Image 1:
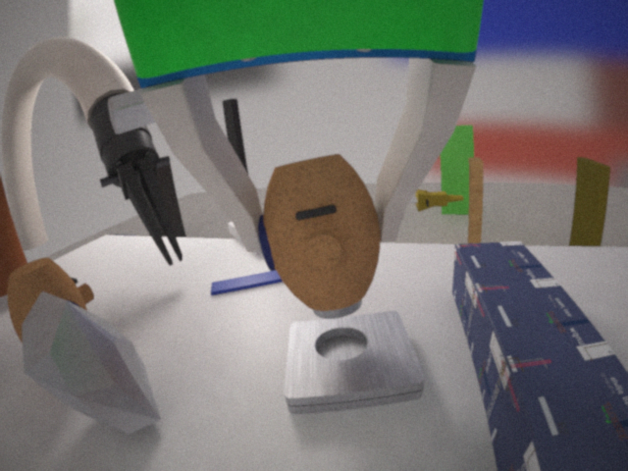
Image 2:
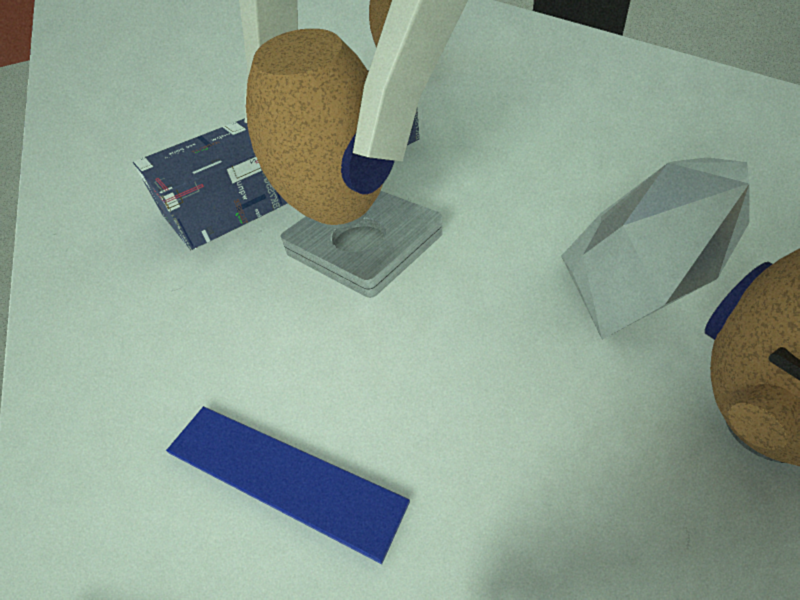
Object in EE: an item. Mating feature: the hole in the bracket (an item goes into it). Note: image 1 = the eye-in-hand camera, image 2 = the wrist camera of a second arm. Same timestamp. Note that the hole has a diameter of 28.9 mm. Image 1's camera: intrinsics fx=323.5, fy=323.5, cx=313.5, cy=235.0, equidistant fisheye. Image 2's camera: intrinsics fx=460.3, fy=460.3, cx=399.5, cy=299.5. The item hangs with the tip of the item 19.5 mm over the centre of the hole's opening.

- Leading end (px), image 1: (337, 307)
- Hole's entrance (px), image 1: (341, 342)
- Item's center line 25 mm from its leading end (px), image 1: (329, 264)
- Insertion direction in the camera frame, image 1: [0.12, 0.94, 0.33]
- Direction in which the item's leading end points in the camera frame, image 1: [0.21, 0.96, 0.20]
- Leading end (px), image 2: (342, 210)
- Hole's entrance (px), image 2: (358, 234)
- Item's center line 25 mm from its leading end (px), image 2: (331, 170)
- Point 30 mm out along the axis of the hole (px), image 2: (348, 185)
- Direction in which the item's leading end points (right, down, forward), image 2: [0.11, 0.57, 0.81]
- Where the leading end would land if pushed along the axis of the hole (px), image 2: (349, 240)
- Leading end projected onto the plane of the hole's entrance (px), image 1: (340, 335)
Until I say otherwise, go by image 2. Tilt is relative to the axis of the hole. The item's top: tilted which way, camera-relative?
Toward the camera.
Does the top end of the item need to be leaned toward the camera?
No
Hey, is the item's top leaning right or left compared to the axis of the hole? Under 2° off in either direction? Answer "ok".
Left
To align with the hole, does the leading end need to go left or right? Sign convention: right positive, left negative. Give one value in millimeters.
5
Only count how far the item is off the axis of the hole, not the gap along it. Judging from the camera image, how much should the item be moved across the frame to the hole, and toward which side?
5 mm toward the right
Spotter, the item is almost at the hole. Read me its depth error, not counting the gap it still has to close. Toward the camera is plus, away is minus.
+4 mm
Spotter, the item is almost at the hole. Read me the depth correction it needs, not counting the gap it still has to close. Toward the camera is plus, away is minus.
-4 mm
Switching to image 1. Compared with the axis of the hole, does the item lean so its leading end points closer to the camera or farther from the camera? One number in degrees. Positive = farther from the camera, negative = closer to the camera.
-7.5
